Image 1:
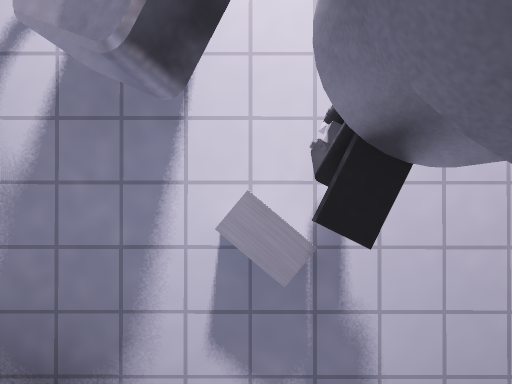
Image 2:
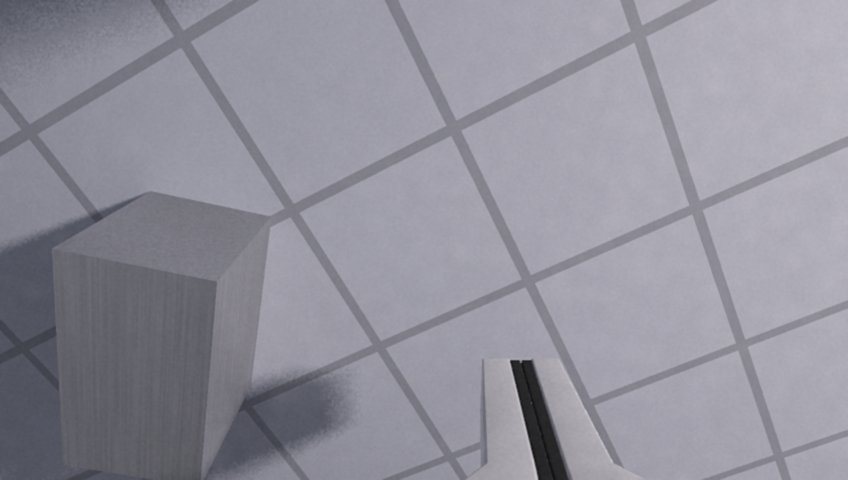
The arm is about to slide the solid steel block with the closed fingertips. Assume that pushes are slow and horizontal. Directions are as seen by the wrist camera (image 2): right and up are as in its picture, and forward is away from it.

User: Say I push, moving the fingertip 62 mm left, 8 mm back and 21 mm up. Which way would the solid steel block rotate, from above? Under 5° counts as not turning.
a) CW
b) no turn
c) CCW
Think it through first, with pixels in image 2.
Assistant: The push goes from (518, 391) to (174, 288).
In image 2, it goes mostly left.
The center of mass is at (174, 332). Projected to the push's height, it's at (150, 360).
The push's line passes above the center of mass.
Pushing left, above the center of mass, turns it counterclockwise.
Answer: c

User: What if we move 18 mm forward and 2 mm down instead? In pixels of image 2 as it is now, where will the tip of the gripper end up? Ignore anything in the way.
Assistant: (503, 375)
